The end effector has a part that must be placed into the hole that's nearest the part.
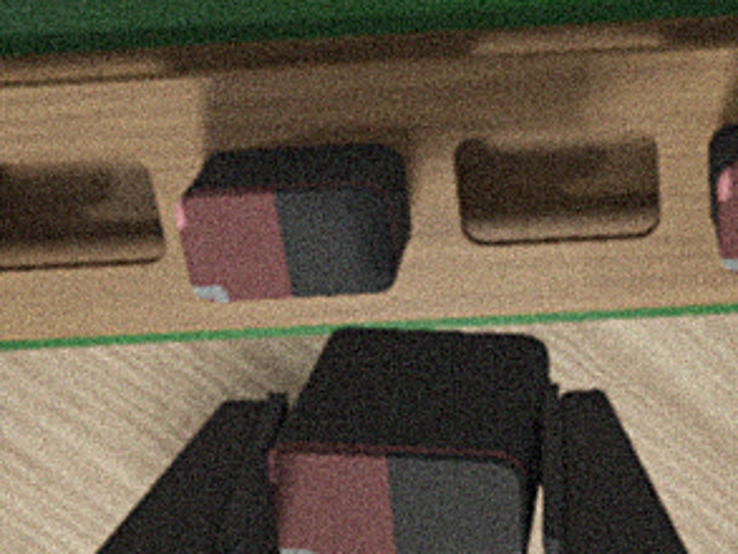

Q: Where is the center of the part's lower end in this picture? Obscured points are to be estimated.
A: (440, 382)
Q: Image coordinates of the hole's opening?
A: (558, 189)
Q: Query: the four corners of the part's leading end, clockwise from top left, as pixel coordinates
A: (329, 326), (545, 335), (548, 437), (341, 428)
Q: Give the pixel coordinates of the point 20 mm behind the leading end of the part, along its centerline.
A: (401, 500)
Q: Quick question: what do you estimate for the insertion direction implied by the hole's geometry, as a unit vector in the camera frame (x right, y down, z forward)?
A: [0.00, -0.41, 0.91]
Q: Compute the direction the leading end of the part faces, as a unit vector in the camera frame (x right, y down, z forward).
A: [0.08, -0.42, 0.90]
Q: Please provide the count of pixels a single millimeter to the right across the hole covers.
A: 7.7
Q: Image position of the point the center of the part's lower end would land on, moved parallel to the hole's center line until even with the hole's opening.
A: (462, 275)
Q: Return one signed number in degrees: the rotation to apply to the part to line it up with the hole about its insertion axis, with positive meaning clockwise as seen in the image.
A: -3
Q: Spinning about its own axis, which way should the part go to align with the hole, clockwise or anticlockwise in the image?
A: It should go anticlockwise.
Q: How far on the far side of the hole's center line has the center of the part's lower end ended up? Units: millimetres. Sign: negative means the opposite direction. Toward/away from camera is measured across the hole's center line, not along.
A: +15
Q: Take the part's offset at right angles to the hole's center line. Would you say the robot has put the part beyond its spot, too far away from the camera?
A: Yes
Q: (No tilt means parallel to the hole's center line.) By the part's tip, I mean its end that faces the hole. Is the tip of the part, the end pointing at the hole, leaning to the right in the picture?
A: Yes
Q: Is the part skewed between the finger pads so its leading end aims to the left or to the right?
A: right
